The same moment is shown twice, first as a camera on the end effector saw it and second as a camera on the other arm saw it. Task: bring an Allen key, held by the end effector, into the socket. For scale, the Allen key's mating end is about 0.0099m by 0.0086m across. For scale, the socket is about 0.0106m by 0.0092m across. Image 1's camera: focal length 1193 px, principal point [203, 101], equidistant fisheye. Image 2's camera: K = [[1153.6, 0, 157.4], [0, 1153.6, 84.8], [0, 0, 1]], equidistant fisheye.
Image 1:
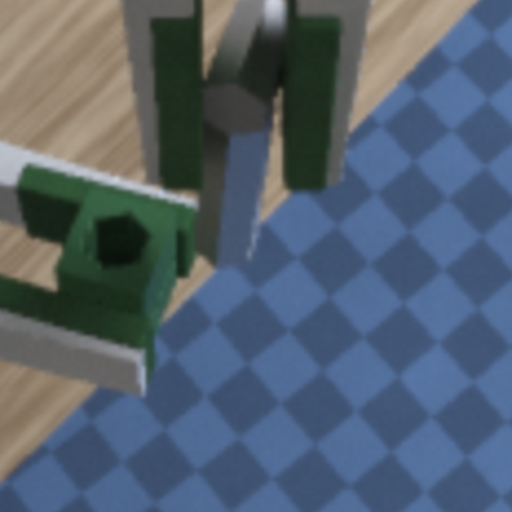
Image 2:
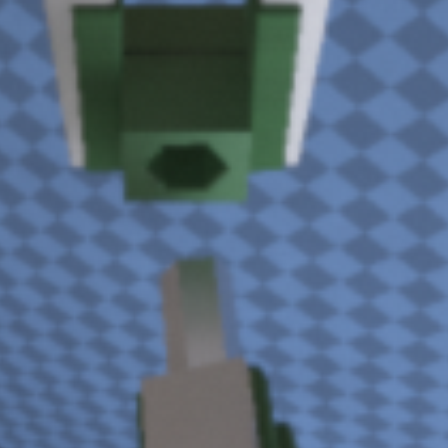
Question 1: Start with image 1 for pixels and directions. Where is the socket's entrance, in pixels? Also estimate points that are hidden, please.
[116, 239]
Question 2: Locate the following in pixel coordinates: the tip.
[225, 246]
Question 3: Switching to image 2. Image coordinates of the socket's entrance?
[186, 168]
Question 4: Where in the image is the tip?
[195, 271]
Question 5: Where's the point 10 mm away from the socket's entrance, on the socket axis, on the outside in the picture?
[187, 233]
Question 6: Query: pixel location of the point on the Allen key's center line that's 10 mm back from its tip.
[201, 334]
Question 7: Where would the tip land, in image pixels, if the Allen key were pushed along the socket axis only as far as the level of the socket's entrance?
[194, 243]
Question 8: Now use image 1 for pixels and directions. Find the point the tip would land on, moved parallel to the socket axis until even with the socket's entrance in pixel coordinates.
[224, 261]
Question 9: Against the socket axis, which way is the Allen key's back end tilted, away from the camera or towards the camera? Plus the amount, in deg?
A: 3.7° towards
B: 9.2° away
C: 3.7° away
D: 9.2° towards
C
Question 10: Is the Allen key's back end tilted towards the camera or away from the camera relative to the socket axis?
away
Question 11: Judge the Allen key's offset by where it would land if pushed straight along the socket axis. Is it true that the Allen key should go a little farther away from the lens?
Yes
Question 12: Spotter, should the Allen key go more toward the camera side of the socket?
No
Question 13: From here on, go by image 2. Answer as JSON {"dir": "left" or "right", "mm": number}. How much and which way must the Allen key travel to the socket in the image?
{"dir": "left", "mm": 0.9}
